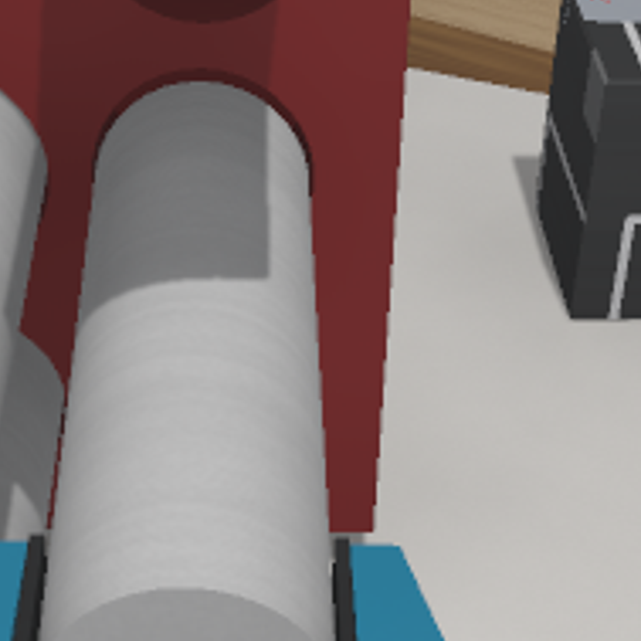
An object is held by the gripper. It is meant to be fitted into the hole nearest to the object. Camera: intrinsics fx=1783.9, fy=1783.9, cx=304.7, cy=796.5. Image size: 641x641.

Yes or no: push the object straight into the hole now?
Yes. It's lined up and straight, so slide it straight in.
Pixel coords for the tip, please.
[202, 186]
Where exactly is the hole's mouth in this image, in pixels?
[203, 178]
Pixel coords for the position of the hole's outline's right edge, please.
[313, 186]
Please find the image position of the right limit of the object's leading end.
[308, 194]
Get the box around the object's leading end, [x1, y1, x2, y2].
[95, 82, 308, 282]
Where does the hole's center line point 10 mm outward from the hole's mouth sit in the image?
[201, 218]
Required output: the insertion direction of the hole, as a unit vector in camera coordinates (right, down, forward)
[-0.02, -0.71, 0.70]
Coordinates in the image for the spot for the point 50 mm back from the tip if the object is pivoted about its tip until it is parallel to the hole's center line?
[191, 423]
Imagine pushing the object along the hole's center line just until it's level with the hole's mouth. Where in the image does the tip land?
[202, 177]
